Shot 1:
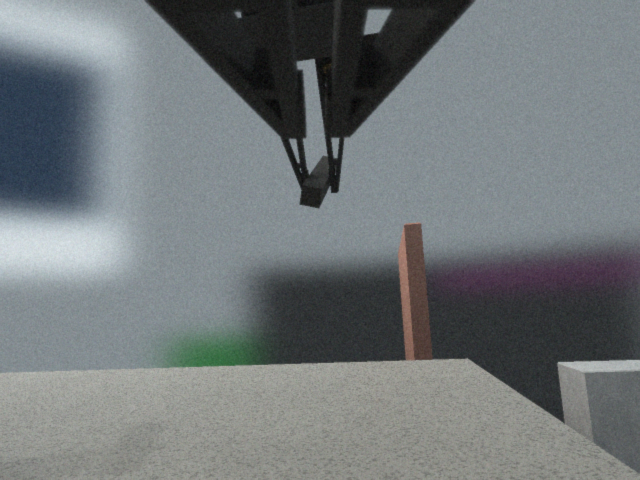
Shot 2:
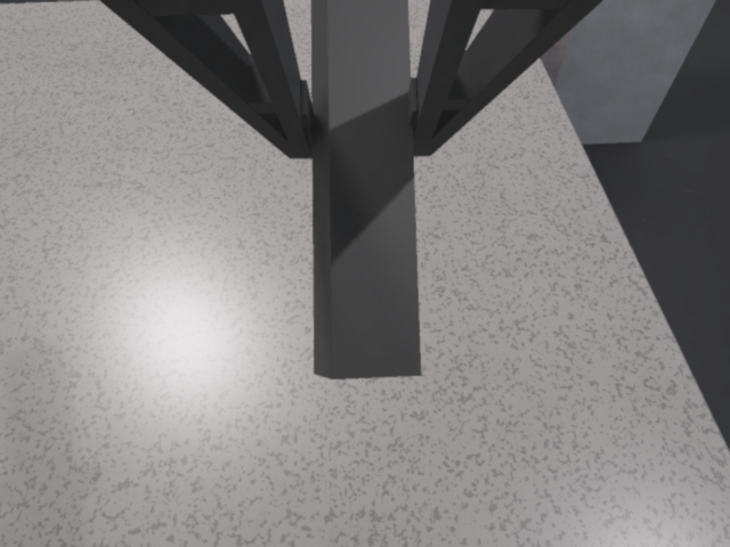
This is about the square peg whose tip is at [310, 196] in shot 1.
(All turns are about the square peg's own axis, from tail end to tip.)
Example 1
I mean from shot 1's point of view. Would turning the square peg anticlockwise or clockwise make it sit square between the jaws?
Anticlockwise
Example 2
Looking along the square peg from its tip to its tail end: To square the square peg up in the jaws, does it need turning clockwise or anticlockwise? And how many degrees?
Anticlockwise, 17°
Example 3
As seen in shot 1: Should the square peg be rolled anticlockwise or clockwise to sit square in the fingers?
Anticlockwise
